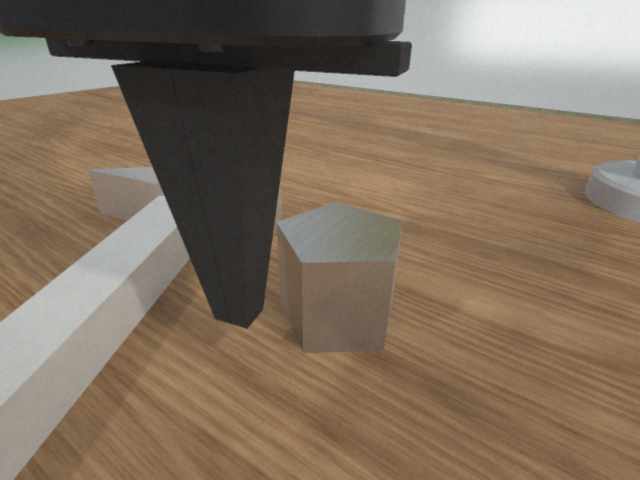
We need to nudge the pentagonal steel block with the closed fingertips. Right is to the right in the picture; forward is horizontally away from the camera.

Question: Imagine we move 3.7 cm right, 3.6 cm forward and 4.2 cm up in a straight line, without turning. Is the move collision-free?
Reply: No.
